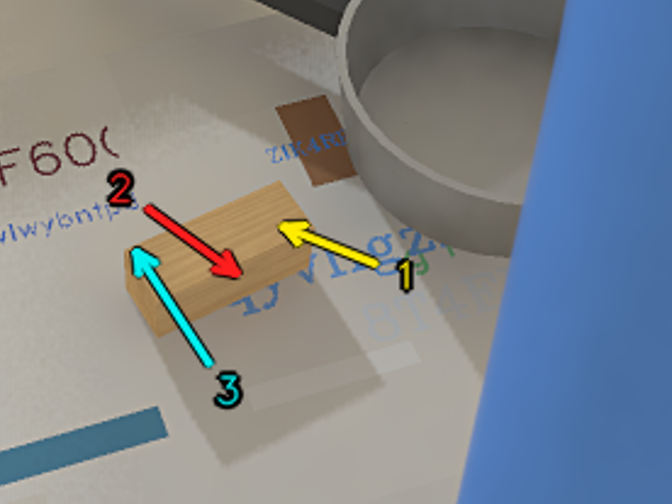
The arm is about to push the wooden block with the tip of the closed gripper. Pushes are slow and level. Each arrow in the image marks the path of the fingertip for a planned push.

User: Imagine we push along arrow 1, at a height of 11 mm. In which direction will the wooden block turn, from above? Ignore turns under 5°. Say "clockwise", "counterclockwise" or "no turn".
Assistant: counterclockwise

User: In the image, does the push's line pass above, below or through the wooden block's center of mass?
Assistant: Above it

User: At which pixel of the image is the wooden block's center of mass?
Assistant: [219, 258]

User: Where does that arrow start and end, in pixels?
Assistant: From [374, 263] to [283, 226]
